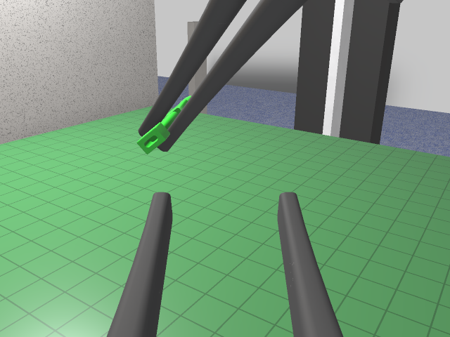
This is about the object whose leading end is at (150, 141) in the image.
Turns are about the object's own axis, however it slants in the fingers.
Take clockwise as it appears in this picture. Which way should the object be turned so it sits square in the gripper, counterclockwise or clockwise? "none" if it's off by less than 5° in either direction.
counterclockwise
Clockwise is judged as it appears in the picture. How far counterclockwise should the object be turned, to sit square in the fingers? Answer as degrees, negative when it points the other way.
14
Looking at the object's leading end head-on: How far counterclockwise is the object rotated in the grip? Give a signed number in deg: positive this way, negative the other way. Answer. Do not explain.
-14
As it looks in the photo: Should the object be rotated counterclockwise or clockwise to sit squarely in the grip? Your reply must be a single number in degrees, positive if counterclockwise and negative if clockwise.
14
